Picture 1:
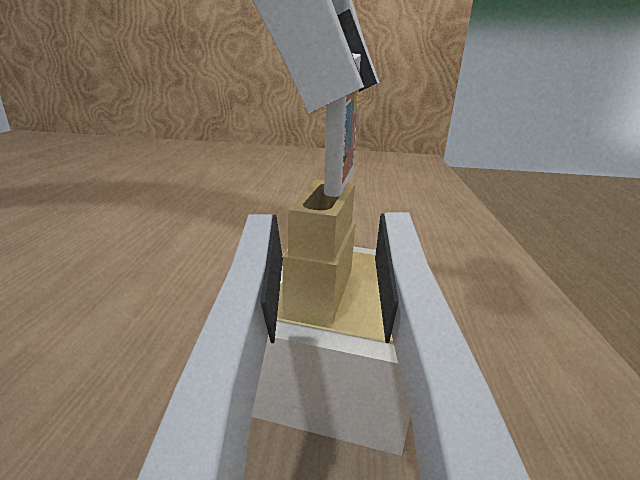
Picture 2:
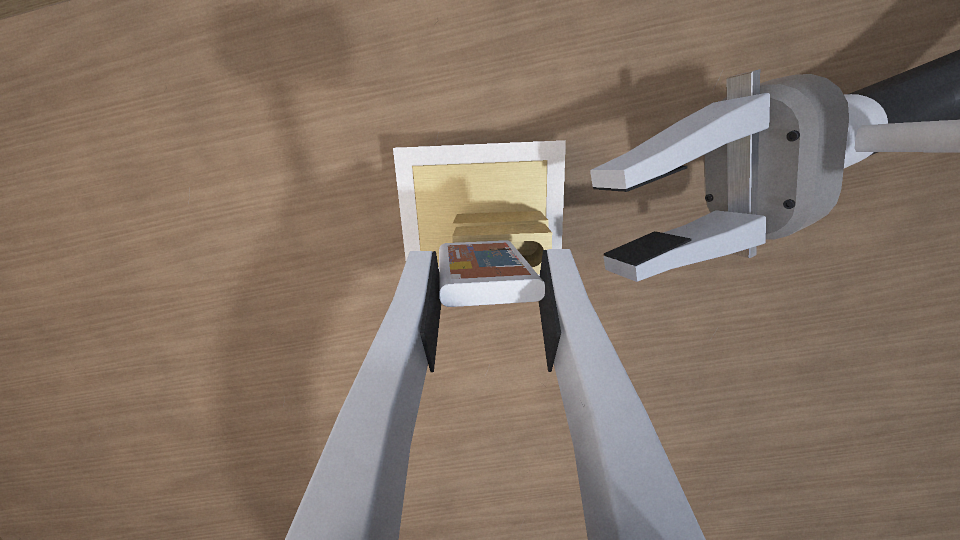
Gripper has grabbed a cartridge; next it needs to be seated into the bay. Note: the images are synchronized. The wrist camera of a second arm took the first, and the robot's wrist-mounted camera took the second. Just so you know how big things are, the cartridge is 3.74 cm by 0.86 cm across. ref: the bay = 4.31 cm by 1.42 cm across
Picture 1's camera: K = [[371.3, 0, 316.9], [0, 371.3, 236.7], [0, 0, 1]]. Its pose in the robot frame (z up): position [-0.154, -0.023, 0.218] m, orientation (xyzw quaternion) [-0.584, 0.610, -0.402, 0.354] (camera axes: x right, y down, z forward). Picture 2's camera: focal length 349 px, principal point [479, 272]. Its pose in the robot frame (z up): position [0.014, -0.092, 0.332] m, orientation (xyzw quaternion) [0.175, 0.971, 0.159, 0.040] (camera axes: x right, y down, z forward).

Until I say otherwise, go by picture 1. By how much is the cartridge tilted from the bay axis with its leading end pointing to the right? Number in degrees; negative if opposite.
1
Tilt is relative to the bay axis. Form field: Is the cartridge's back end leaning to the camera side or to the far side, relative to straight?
The back end leans 7° to the camera side.
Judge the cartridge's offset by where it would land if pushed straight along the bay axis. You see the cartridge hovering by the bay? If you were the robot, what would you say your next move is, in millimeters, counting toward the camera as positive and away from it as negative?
+12.2 mm
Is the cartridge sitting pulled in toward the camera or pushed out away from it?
Pushed out away from the camera, 12.2 mm.
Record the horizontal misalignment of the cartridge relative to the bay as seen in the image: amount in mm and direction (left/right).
7.0 mm right
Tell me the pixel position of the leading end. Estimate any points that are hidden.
[339, 181]
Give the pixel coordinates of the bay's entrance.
[325, 195]
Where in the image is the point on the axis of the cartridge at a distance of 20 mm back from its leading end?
[341, 145]
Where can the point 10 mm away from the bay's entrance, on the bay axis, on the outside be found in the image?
[326, 176]
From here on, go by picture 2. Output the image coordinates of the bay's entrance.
[502, 255]
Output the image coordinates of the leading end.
[476, 249]
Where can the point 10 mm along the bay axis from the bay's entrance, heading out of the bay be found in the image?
[503, 260]
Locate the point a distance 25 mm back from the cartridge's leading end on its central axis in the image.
[482, 264]
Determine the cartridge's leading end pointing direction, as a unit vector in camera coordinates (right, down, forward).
[-0.11, -0.31, 0.94]
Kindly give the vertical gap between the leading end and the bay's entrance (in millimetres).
3.9 mm
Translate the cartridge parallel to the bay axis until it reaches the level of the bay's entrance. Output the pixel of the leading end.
[476, 247]
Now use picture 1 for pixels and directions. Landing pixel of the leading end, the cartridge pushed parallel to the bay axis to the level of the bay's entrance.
[339, 188]
